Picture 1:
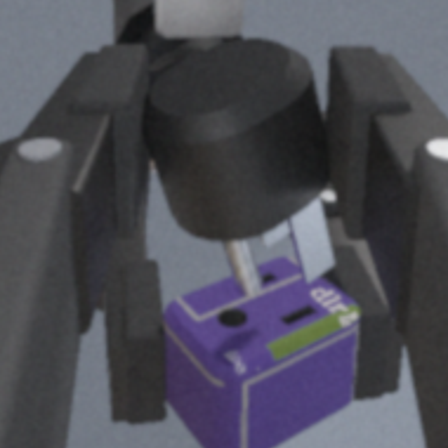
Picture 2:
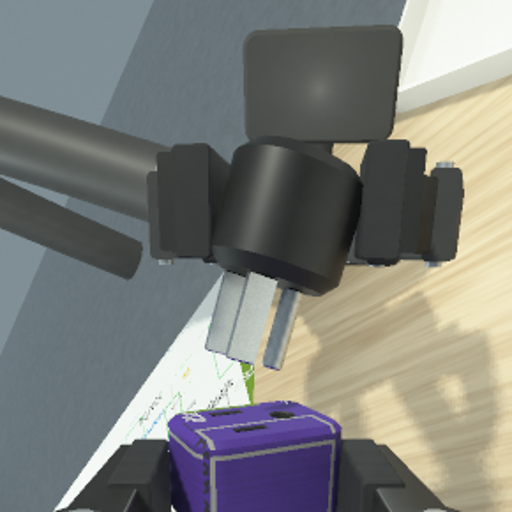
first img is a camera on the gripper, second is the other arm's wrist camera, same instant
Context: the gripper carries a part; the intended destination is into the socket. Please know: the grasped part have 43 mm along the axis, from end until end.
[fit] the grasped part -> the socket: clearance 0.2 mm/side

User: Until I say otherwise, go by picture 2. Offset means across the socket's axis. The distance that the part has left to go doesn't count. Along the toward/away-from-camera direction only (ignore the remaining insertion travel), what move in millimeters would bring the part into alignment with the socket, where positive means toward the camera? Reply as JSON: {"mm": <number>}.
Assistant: {"mm": 4.8}
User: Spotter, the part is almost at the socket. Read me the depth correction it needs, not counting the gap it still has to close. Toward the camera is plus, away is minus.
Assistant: +4.8 mm
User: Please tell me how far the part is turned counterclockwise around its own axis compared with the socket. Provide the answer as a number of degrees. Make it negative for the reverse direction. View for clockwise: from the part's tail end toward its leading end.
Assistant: -2
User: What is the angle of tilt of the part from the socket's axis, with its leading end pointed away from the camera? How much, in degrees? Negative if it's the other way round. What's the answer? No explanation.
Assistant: -8
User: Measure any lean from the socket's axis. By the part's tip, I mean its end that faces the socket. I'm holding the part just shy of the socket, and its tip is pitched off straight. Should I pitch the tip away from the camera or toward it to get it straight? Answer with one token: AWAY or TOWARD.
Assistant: AWAY
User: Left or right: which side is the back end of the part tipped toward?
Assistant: Right
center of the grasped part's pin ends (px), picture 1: (275, 270)
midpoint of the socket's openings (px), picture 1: (257, 306)
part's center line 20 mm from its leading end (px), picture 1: (252, 186)
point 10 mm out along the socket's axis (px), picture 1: (258, 262)
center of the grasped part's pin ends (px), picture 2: (248, 362)
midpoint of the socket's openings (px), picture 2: (258, 417)
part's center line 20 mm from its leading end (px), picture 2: (273, 272)
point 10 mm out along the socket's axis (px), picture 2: (259, 372)
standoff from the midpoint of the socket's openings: 11.3 mm
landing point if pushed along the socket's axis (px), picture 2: (247, 411)
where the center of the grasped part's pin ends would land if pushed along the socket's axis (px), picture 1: (274, 321)
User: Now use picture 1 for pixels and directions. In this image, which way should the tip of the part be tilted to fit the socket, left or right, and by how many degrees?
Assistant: Left, 13 degrees
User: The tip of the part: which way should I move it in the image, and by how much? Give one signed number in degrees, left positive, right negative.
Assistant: 13°
